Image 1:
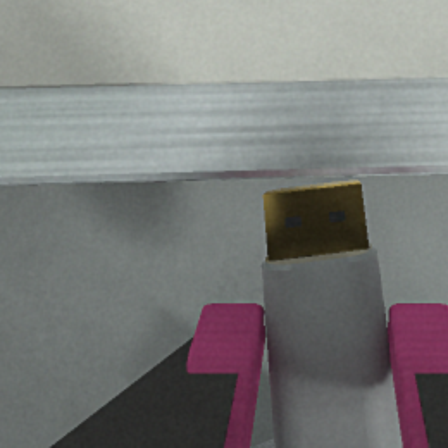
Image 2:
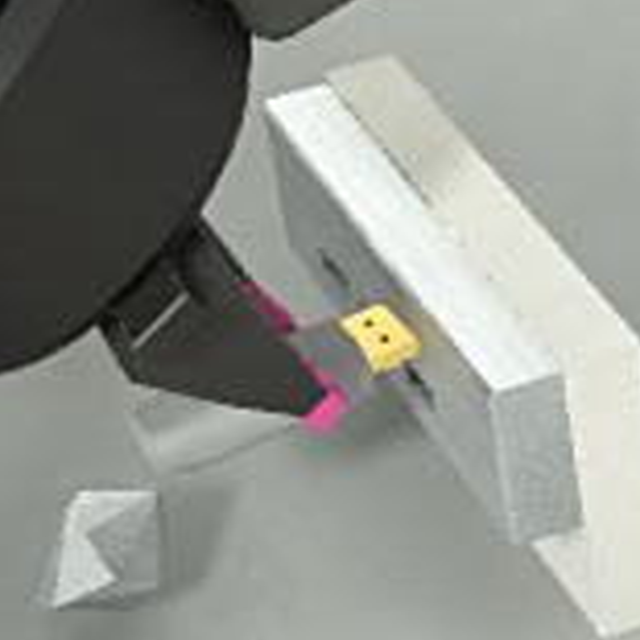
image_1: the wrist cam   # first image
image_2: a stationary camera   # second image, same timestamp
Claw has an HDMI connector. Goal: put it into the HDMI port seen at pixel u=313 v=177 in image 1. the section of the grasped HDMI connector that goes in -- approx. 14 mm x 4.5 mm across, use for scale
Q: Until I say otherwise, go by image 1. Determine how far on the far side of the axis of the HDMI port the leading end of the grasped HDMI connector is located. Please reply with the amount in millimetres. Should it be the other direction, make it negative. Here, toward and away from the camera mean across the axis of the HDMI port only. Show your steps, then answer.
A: Image 1: tip at (312, 185), HDMI port at (313, 177)
Image 2: tip at (402, 332), HDMI port at (419, 386)
Let g be the gap along the axis, d the offset away from image 1's camera, and s the offset to the right in image 1
s ≈ -0.1 mm
In image 1 it looks 1.2 mm out along the axis: 1.0 g + 0.01 d = 1.2
In image 2 it looks -9.2 mm across the axis (down is positive): 0.83 d + 0.56 s = -9.2
Solving: g = 1.3 mm, d = -11.0 mm
Final answer: -11.0
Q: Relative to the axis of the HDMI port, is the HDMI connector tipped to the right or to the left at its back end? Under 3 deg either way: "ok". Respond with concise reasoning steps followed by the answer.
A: Tip at (312, 185)
30 mm back along its center line: (336, 424)
If it were straight, that would be at (316, 437)
The difference has a component of 20.9 px to the right
At about 7.79 px/mm, that's 20.9 / 7.79 = 2.7 mm
Its back end leans asin(2.7 / 30) = 5° that way, so its tip points to the left
Final answer: right
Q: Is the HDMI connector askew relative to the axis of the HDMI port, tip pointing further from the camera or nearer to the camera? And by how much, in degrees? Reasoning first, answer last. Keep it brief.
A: If it were straight, the HDMI connector would be seen about 90° from end-on
It's seen about 95° from end-on
Its back end leans 95 - 90 = 5° further from the camera, so its tip points nearer to the camera
Final answer: nearer, 5 deg
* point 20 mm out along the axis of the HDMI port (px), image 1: (315, 310)
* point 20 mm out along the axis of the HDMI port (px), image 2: (305, 421)
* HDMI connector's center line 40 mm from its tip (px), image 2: (181, 429)
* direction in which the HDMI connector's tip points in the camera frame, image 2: [0.85, -0.42, 0.33]
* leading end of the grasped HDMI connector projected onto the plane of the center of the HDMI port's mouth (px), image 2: (410, 330)
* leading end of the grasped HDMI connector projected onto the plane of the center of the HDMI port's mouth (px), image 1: (312, 176)
